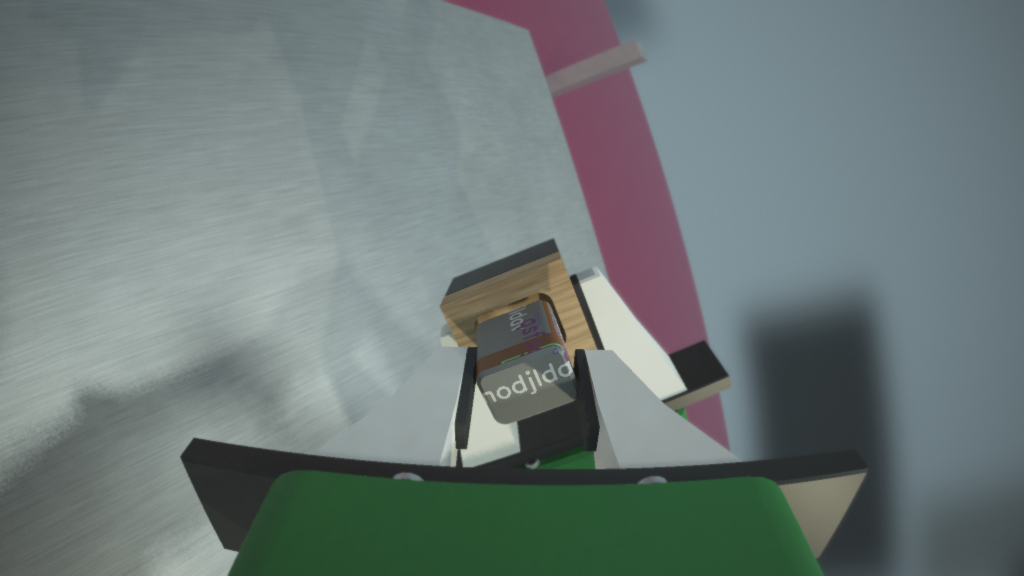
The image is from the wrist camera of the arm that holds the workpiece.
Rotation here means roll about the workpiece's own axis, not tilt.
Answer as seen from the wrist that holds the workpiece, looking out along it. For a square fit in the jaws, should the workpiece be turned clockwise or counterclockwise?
Clockwise
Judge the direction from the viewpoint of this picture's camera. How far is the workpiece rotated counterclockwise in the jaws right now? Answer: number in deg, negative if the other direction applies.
22
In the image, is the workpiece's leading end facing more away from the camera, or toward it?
Away
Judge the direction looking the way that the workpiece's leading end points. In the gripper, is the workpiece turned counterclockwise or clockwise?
Counterclockwise
